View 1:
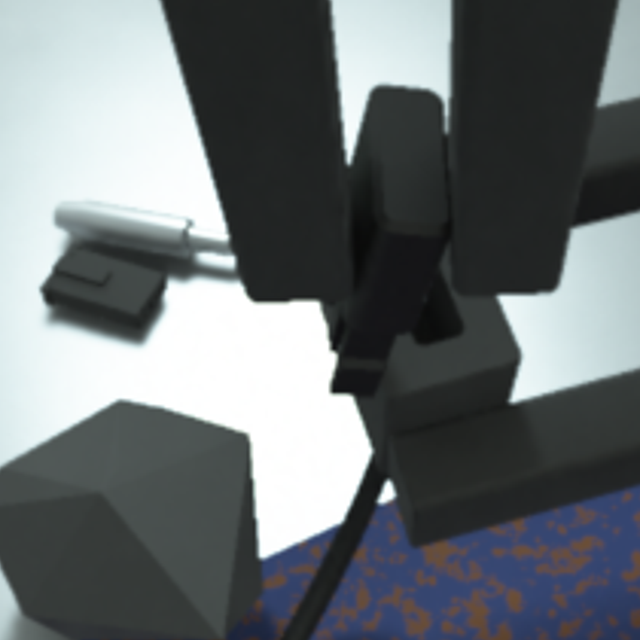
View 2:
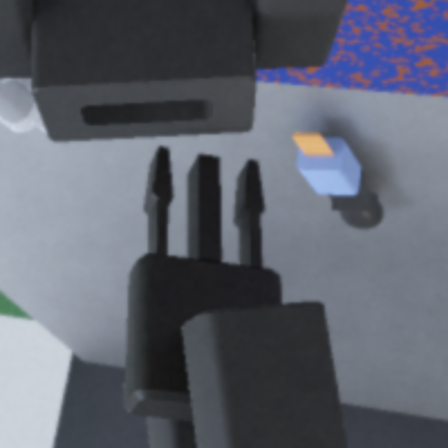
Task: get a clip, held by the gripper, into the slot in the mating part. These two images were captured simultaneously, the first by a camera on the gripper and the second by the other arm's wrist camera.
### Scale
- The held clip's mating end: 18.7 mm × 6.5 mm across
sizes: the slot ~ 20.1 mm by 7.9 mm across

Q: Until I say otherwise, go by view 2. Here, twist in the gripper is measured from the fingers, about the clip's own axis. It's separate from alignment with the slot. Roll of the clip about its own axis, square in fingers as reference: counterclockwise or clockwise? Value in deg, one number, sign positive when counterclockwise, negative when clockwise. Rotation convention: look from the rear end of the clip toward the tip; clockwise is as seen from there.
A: 1.2
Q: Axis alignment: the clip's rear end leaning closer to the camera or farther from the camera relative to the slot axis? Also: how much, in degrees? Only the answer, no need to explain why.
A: closer, 10.2°
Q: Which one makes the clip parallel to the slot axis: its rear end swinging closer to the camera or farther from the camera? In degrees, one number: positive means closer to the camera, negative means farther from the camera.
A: -10.2
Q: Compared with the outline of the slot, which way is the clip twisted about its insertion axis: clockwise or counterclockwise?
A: It's twisted clockwise.
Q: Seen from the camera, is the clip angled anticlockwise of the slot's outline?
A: No
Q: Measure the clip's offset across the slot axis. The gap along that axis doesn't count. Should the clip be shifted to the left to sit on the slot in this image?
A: Yes
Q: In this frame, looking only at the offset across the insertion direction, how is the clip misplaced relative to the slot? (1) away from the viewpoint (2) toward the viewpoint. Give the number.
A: 1
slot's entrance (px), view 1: (418, 283)
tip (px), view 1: (349, 345)
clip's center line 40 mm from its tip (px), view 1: (409, 161)
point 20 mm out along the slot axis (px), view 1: (428, 208)
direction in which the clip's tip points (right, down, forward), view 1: [-0.20, 0.53, 0.82]
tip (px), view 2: (203, 162)
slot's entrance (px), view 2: (147, 112)
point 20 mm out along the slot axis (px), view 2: (151, 238)
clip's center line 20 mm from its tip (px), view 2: (204, 275)
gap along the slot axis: 3.5 mm
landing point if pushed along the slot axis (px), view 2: (202, 143)
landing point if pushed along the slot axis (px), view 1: (348, 357)
